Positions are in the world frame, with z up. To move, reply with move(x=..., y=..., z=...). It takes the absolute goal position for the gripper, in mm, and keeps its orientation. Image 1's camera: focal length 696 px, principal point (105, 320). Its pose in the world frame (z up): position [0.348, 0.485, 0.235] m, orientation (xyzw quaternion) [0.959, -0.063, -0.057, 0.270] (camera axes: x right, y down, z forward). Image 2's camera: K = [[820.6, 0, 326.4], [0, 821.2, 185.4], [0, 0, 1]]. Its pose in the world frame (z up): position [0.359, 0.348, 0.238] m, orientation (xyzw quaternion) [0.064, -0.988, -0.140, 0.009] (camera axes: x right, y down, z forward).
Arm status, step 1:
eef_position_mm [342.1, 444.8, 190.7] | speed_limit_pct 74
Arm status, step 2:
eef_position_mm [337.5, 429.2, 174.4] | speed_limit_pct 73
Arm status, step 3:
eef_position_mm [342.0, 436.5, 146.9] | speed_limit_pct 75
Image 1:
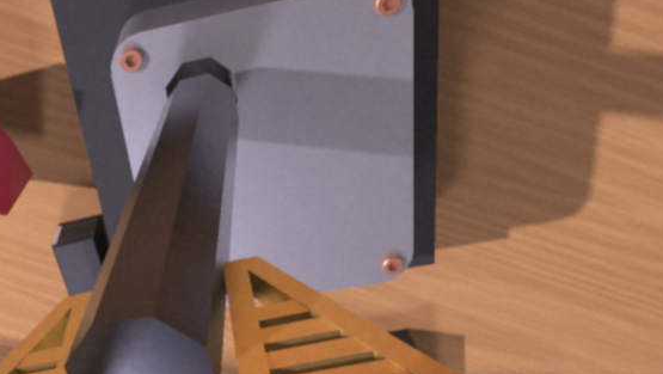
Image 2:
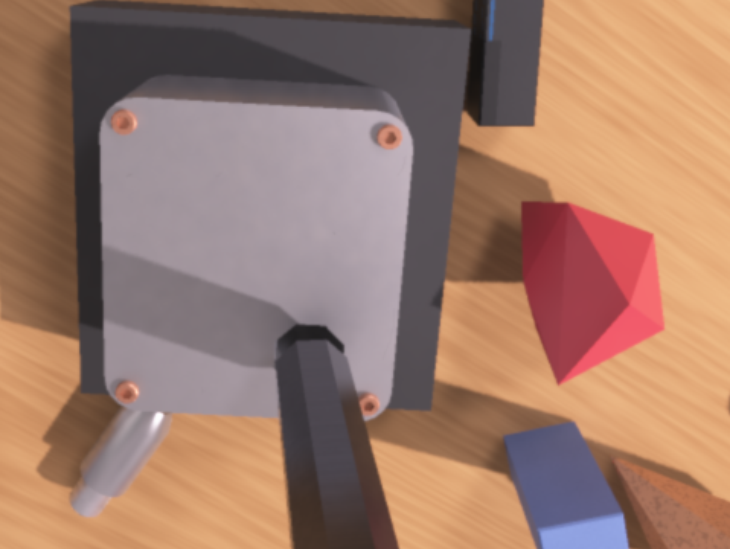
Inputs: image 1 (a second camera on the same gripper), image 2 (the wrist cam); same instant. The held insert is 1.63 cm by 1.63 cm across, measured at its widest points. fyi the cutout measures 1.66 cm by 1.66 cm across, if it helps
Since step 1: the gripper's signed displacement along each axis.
[-0.1, -8.3, -43.8]
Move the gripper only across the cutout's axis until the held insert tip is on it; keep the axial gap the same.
move(x=342.6, y=437.8, z=146.9)
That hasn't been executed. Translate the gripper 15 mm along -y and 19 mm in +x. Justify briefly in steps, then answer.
Now at [342.0, 436.5, 146.9]
Move by [19.0, -15.0, 0.0]
x: 342.0 + 19.0 = 361.0
y: 436.5 - 15.0 = 421.5
z: 146.9 + 0.0 = 146.9
Answer: move(x=361.0, y=421.5, z=146.9)
